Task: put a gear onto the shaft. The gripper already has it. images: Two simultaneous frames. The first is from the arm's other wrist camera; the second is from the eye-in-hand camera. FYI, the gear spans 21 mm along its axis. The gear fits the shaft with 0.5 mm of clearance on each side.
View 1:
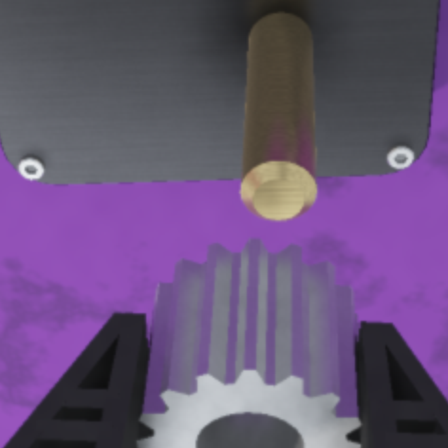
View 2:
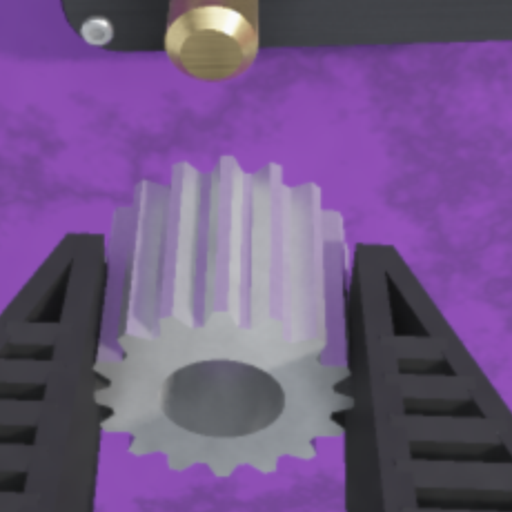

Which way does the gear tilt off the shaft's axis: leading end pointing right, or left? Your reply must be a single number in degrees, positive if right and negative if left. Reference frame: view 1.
0.0
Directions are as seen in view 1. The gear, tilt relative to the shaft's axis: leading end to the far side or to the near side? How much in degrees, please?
0.0°
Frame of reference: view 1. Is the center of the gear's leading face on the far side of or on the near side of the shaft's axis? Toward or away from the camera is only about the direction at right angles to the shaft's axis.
Near side
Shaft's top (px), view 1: (278, 200)
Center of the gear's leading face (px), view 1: (254, 315)
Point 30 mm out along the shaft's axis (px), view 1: (276, 347)
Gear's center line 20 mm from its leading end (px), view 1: (250, 441)
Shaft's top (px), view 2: (211, 54)
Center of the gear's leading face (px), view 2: (227, 246)
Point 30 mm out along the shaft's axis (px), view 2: (200, 226)
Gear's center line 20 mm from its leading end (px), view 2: (222, 392)
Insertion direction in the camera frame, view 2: [0.03, -0.71, 0.70]
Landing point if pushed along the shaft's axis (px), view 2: (233, 82)
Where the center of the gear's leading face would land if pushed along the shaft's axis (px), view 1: (259, 176)
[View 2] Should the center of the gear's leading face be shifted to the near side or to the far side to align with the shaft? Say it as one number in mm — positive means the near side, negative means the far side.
4.1
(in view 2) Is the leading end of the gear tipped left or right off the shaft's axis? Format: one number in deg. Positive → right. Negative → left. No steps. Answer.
0.0
